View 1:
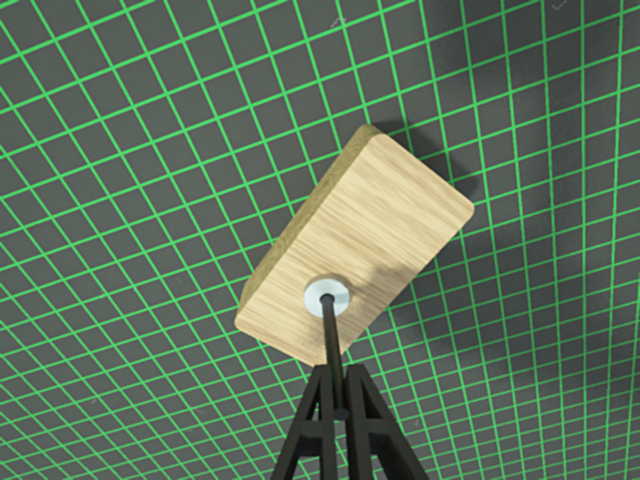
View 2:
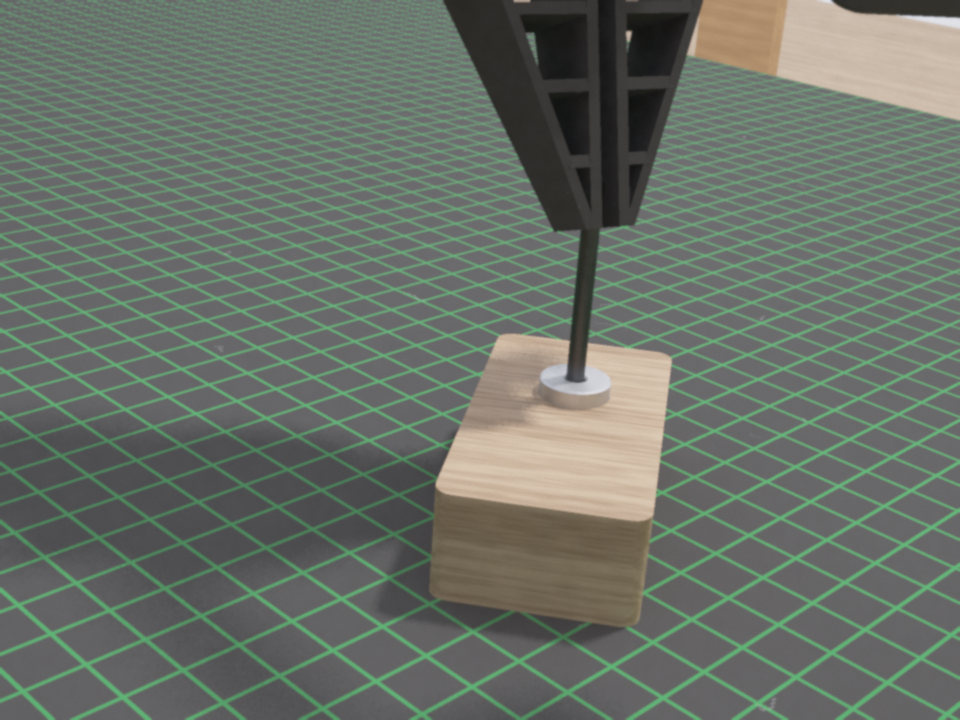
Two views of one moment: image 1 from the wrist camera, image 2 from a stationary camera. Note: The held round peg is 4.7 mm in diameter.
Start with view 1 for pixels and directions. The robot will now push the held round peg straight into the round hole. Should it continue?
Yes. It's lined up and straight, so slide it straight in.
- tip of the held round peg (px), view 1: (327, 300)
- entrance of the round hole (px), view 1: (327, 299)
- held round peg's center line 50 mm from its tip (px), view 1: (340, 414)
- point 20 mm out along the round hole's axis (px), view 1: (331, 334)
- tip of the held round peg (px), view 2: (575, 376)
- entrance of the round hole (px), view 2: (575, 377)
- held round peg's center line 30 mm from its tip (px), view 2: (586, 263)
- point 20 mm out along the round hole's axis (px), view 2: (583, 303)
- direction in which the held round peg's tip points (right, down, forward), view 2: [-0.07, 0.91, 0.41]
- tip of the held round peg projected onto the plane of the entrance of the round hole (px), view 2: (575, 377)
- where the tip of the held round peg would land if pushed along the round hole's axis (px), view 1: (327, 300)
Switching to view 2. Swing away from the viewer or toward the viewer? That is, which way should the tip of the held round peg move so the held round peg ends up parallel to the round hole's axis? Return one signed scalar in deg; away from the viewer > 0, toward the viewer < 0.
-0.1
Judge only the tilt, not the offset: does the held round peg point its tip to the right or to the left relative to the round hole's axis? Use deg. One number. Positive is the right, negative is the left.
0.0
